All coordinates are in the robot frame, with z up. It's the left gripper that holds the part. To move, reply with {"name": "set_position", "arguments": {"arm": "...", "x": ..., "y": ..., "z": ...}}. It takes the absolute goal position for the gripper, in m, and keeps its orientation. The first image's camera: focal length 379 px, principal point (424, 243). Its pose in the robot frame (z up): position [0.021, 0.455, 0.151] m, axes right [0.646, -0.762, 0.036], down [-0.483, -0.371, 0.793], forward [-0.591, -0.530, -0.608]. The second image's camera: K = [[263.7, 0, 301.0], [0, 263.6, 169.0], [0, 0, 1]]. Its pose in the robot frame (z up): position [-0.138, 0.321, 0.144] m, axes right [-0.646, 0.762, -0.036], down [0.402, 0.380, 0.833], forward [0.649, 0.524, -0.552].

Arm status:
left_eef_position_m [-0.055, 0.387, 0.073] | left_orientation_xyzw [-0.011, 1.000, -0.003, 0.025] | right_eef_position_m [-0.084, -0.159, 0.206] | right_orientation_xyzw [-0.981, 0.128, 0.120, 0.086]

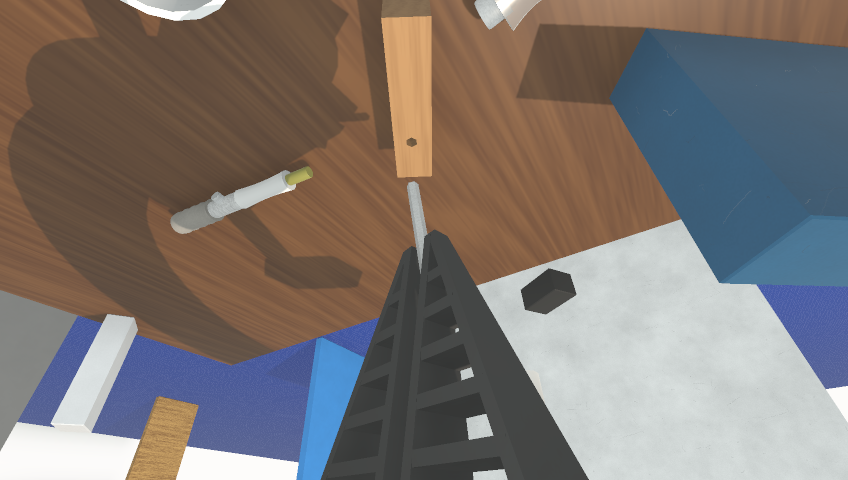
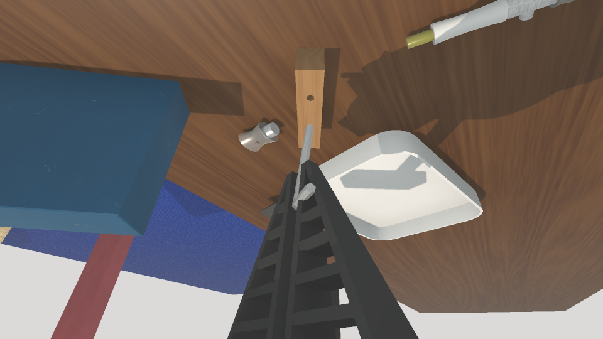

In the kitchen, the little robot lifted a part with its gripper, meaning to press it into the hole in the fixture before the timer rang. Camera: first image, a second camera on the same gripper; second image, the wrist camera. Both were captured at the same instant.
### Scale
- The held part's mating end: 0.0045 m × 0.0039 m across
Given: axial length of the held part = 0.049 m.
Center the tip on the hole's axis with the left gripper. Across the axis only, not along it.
{"name": "set_position", "arguments": {"arm": "left", "x": -0.054, "y": 0.388, "z": 0.073}}
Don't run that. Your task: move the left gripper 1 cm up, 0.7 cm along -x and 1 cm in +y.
{"name": "set_position", "arguments": {"arm": "left", "x": -0.062, "y": 0.397, "z": 0.083}}
